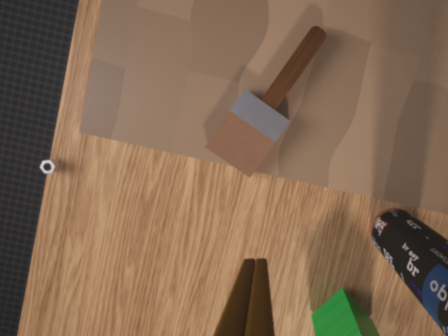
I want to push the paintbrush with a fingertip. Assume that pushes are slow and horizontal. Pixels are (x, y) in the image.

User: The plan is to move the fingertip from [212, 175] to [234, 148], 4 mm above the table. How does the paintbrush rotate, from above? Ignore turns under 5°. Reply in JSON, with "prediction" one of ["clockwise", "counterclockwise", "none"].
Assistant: {"prediction": "none"}
